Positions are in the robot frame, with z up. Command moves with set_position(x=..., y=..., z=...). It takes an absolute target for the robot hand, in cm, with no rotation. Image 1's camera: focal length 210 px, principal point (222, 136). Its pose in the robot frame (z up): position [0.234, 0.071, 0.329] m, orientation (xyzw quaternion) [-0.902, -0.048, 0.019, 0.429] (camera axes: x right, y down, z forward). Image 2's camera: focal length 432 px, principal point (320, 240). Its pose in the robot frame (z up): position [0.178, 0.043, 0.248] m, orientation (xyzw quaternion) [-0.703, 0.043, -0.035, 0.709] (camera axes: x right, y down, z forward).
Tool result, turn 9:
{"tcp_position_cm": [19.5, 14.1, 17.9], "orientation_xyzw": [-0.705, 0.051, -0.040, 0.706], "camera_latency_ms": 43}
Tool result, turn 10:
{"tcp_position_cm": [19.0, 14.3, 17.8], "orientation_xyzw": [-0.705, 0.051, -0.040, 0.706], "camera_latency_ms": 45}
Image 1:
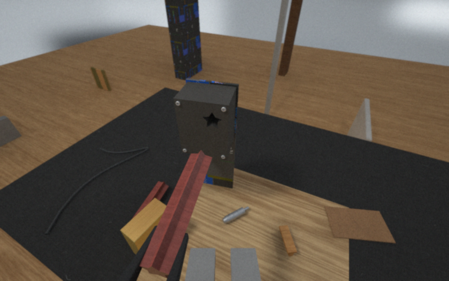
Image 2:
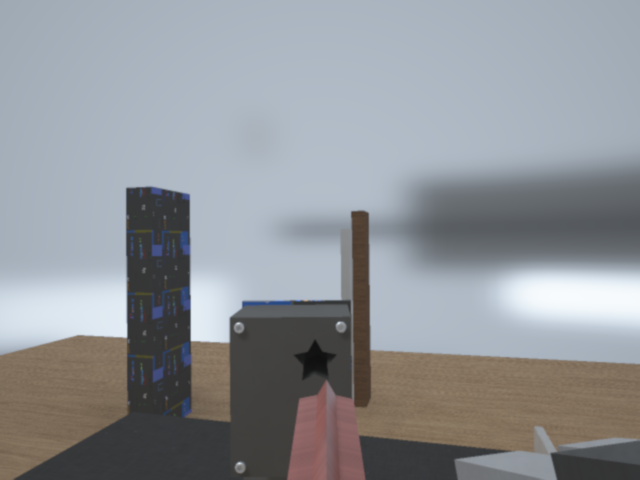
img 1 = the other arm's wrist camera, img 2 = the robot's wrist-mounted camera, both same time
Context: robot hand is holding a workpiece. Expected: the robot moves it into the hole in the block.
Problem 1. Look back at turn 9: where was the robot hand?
[19.5, 14.1, 17.9]
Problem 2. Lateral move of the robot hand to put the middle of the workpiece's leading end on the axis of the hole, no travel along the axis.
set_position(x=18.4, y=14.4, z=18.0)
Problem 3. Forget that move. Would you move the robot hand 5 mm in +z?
set_position(x=19.0, y=14.3, z=18.3)
